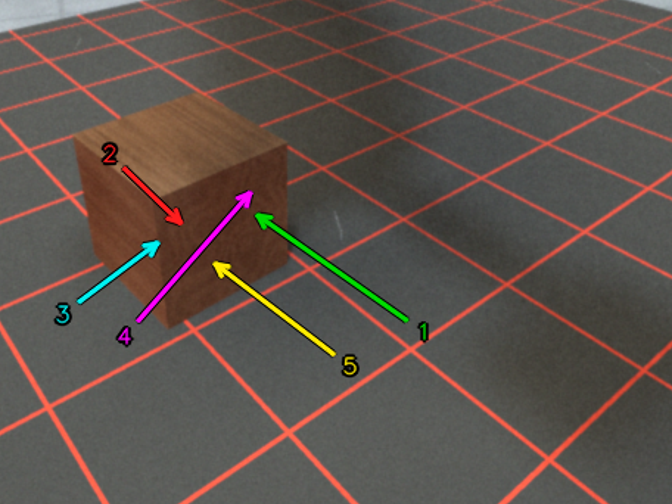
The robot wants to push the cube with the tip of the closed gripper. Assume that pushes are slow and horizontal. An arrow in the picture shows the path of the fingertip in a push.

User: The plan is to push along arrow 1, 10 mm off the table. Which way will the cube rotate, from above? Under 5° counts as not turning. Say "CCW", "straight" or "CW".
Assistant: CCW

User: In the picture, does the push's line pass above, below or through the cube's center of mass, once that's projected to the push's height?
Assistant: Above it

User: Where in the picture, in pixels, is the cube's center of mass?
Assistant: (184, 202)

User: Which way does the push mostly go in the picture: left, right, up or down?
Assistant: left

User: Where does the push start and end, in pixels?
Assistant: From (406, 319) to (258, 215)
